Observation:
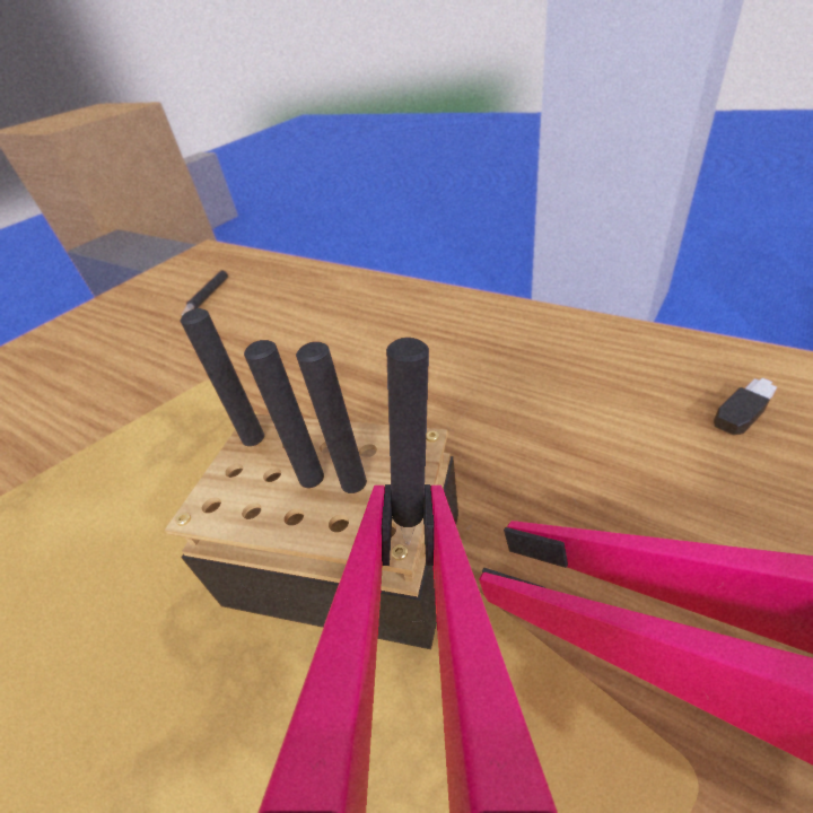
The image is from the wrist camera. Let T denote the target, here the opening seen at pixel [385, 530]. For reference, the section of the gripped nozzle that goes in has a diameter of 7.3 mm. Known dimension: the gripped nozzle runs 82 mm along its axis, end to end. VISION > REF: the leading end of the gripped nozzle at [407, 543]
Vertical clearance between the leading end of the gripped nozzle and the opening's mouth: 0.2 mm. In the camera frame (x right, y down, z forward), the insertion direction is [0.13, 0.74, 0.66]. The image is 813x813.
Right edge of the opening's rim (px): [396, 527]
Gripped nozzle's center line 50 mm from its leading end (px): [407, 441]
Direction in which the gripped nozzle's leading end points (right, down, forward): [0.00, 0.77, 0.64]
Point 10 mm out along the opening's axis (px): [381, 513]
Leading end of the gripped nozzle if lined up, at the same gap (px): [385, 529]
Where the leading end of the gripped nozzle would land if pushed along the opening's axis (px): [407, 543]
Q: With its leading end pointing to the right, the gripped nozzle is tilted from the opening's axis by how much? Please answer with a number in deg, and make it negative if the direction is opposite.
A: -8
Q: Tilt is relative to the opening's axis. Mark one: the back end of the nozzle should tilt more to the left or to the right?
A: left
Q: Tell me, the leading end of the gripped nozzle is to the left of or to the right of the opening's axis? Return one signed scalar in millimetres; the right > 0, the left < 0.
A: +7
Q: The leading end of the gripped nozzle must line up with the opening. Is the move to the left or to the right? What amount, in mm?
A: Left, 7 mm
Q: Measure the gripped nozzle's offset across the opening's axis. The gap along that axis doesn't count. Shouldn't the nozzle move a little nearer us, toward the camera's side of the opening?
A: No
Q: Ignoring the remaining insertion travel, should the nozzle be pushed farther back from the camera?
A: Yes.
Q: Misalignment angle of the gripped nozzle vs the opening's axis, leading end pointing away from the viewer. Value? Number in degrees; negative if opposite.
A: -1
